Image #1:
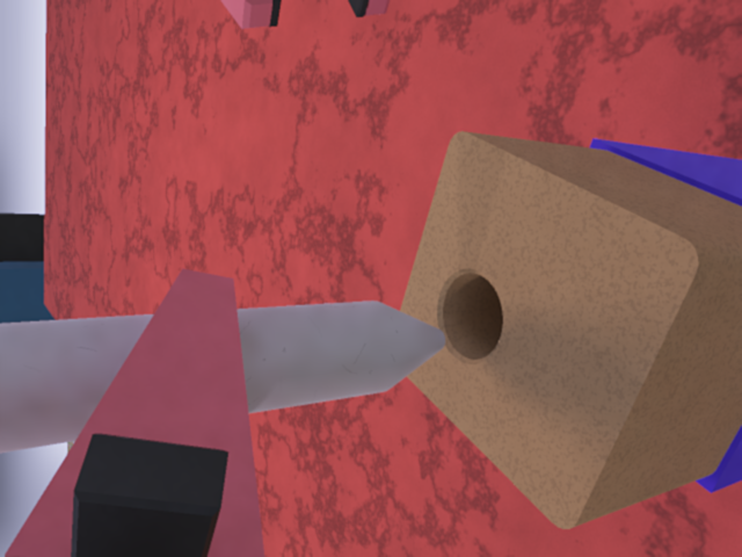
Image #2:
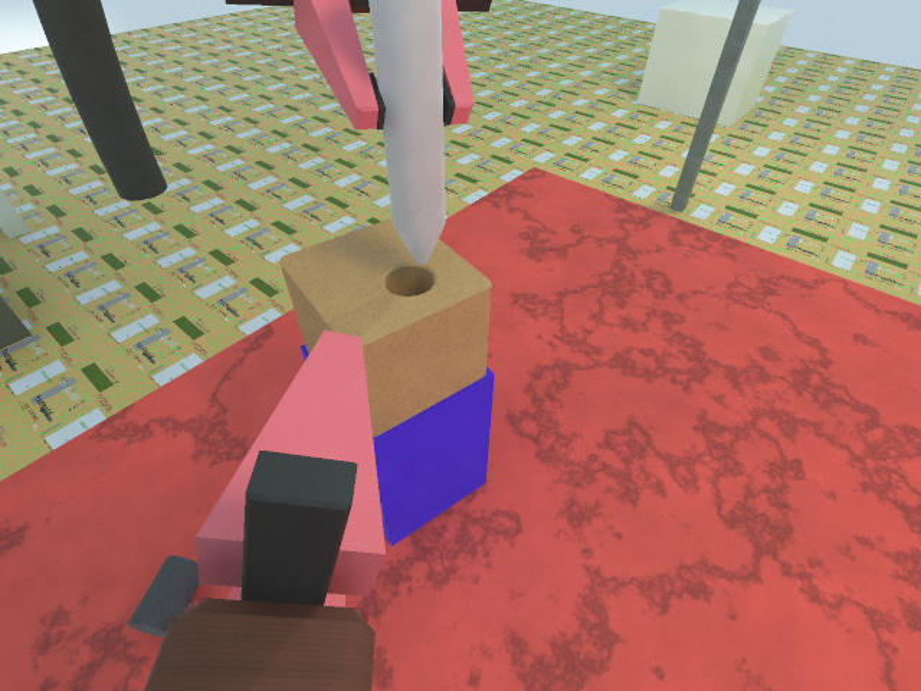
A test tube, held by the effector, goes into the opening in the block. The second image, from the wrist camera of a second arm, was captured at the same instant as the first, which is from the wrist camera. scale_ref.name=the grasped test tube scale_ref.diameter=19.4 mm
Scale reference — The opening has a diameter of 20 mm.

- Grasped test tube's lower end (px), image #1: (438, 339)
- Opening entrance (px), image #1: (468, 316)
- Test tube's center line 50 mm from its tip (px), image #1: (232, 362)
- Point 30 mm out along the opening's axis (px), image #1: (359, 325)
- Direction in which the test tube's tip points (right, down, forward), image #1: [0.81, -0.03, 0.58]
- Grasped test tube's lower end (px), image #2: (421, 260)
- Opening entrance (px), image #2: (409, 278)
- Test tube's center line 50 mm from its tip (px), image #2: (413, 131)
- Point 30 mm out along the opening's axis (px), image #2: (403, 210)
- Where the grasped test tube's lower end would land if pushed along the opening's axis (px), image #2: (422, 274)
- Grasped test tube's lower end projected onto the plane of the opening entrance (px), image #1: (459, 337)
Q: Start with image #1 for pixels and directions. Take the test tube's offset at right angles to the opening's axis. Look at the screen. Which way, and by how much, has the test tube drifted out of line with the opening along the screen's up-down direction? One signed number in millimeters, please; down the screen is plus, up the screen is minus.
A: +5 mm
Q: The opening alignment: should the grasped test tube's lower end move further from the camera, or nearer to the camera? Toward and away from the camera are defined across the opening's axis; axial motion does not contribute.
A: Nearer
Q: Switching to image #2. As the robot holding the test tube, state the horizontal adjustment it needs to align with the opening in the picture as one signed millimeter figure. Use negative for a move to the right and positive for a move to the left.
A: +5 mm
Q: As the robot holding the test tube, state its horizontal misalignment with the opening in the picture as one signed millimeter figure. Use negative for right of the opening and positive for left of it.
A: -5 mm
